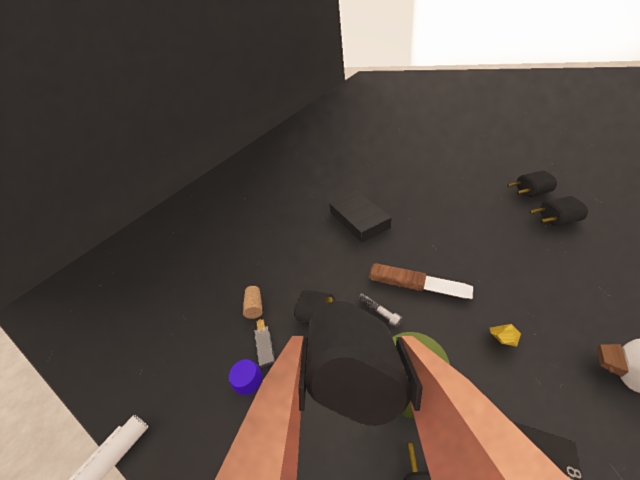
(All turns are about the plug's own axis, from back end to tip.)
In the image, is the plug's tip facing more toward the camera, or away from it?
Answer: Away

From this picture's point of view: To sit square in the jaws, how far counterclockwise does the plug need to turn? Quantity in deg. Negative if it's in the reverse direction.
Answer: 31.4

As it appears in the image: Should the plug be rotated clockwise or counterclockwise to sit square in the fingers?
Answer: Counterclockwise

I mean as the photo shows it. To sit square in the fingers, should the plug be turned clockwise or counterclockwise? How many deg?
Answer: 31.4° counterclockwise
